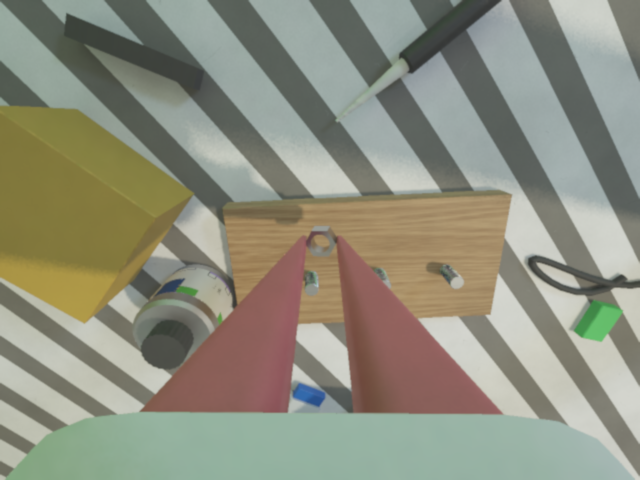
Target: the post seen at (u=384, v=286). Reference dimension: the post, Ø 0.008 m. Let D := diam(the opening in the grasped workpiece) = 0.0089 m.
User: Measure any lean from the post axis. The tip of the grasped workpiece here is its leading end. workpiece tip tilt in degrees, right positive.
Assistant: 13
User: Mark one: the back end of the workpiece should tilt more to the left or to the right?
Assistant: right
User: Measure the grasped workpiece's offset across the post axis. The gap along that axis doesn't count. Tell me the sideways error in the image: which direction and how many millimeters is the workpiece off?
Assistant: Left, 23.2 mm
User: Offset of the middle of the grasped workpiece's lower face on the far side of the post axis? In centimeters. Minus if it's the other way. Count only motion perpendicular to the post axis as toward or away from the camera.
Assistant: -4.31
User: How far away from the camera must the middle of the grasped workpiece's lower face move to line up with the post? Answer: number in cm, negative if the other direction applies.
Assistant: 4.31
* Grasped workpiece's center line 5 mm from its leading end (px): (321, 242)
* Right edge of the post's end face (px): (391, 284)
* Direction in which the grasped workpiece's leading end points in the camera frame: [0.21, -0.37, 0.91]
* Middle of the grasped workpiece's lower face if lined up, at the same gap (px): (389, 298)
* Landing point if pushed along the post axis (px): (322, 229)
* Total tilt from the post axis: 13°
